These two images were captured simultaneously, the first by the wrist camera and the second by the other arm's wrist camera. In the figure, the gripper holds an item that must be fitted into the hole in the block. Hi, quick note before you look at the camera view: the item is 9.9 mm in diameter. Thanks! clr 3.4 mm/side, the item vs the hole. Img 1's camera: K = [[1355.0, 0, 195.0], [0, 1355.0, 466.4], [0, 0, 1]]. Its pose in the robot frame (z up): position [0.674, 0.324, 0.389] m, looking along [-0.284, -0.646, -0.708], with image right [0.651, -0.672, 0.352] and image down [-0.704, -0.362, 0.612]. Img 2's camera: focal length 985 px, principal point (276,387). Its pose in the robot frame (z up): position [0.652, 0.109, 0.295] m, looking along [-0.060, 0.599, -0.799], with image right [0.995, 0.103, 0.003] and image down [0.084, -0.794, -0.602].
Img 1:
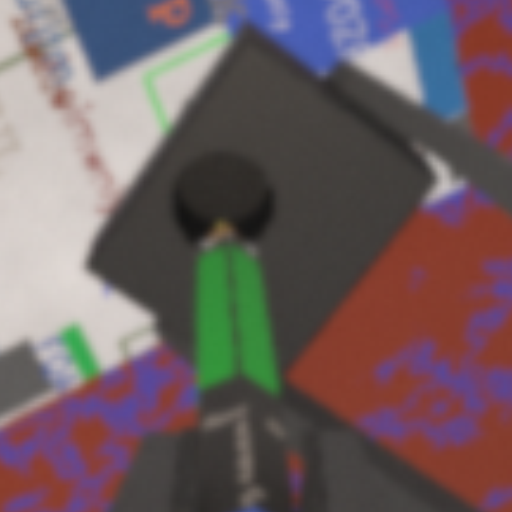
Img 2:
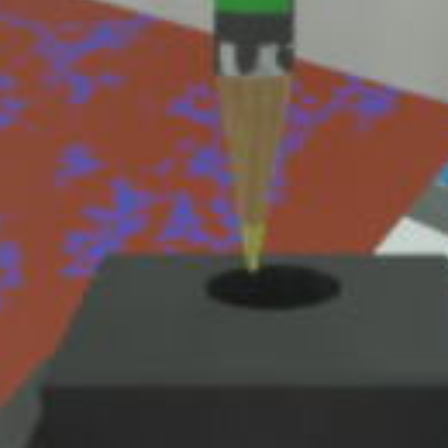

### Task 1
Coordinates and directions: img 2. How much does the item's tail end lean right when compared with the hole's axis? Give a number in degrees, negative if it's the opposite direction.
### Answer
1.1
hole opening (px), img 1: (222,204)
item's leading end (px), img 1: (222,226)
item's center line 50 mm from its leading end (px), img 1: (230,321)
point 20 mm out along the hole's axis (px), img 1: (221,235)
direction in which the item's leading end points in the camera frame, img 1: [0.00, -0.41, 0.91]
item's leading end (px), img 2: (252,268)
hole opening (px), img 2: (272,284)
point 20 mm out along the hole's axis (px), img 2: (272,118)
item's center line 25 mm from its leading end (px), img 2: (254,50)
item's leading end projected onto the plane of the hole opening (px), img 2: (252,289)
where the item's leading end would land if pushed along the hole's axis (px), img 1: (222,222)
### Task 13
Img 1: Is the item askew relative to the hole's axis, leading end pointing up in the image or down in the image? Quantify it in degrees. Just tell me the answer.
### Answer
down, 0.4 deg
